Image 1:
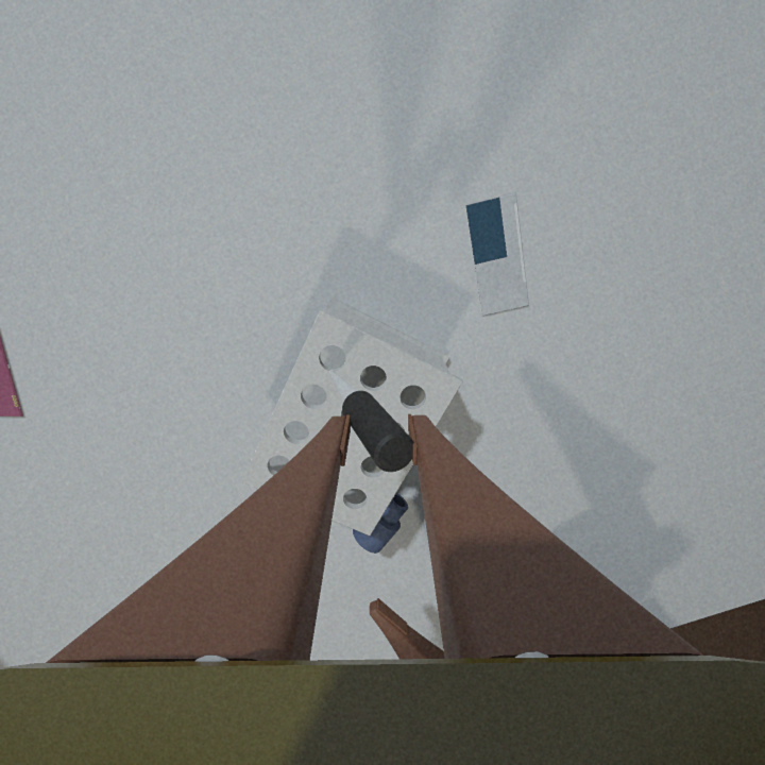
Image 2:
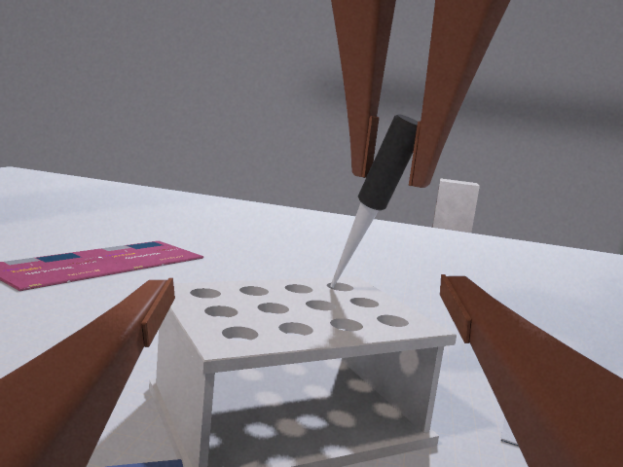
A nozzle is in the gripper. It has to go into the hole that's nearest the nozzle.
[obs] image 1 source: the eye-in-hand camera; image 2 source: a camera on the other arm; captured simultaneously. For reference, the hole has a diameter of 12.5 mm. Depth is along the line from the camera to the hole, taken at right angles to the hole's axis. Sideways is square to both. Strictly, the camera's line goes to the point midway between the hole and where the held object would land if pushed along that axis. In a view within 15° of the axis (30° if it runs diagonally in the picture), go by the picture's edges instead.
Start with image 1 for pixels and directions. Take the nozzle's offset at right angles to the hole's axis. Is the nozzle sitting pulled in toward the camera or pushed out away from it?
Pushed out away from the camera, 5.7 mm.

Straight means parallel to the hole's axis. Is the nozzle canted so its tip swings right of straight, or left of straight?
Left

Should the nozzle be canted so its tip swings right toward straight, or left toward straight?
Right

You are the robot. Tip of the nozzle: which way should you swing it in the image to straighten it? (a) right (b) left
a
